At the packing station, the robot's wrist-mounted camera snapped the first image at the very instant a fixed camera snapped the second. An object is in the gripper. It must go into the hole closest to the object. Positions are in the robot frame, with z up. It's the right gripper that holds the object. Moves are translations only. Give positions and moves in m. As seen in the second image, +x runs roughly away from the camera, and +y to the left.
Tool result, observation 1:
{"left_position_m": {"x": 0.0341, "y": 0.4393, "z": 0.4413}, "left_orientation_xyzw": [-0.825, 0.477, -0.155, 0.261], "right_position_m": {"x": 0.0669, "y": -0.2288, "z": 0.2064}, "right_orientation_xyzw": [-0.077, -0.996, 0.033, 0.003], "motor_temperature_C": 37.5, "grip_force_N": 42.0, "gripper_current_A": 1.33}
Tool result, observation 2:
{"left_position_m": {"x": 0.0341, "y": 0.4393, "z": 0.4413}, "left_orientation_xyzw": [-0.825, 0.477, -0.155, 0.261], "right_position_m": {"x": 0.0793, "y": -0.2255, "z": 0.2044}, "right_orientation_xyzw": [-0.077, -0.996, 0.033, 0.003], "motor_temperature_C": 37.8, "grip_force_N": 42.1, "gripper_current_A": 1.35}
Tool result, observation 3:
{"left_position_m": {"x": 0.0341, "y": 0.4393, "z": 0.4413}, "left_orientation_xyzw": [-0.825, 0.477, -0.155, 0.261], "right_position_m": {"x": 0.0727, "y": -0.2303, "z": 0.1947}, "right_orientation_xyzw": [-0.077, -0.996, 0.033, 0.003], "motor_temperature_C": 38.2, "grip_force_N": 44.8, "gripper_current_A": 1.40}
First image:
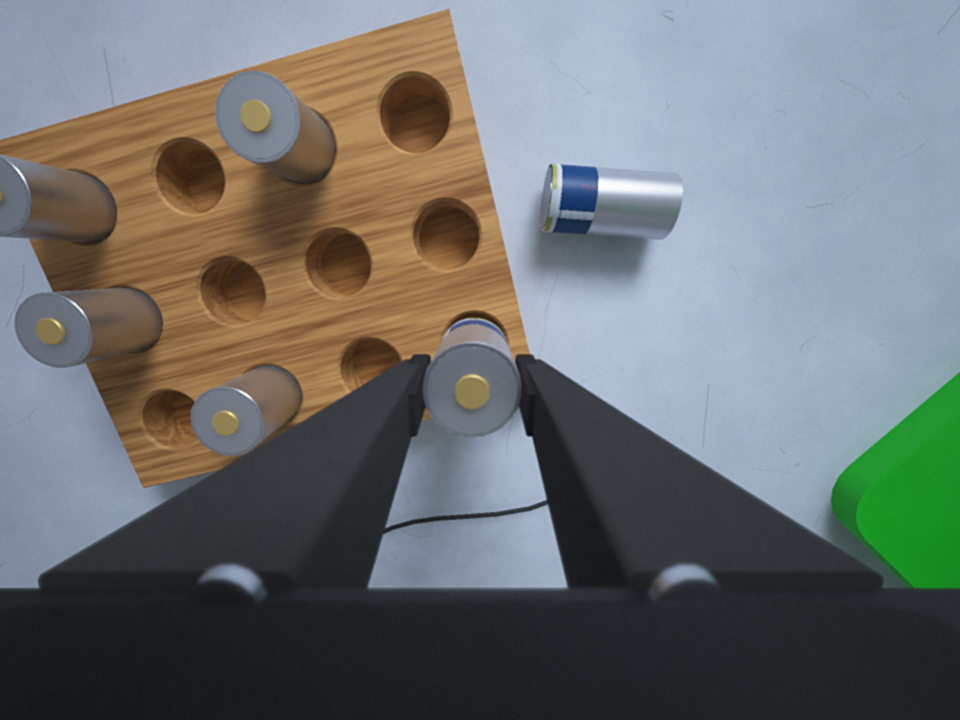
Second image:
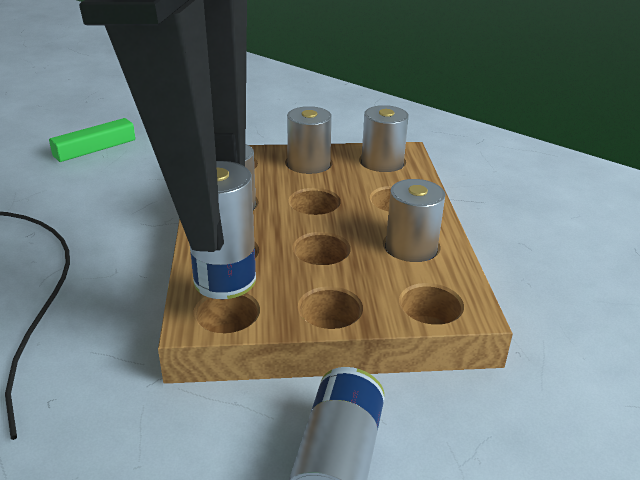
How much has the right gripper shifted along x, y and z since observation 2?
{"x": -0.0066, "y": -0.0048, "z": -0.0097}
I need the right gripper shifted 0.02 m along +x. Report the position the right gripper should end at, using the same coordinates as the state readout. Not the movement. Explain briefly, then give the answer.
Now at {"x": 0.0727, "y": -0.2303, "z": 0.1947}
Move by {"x": 0.0200, "y": 0.0000, "z": 0.0000}
x: 0.0727 + 0.0200 = 0.0927
y: -0.2303 + 0.0000 = -0.2303
z: 0.1947 + 0.0000 = 0.1947
Answer: {"x": 0.0927, "y": -0.2303, "z": 0.1947}
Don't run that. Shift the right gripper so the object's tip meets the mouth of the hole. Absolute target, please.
{"x": 0.0727, "y": -0.2301, "z": 0.1779}
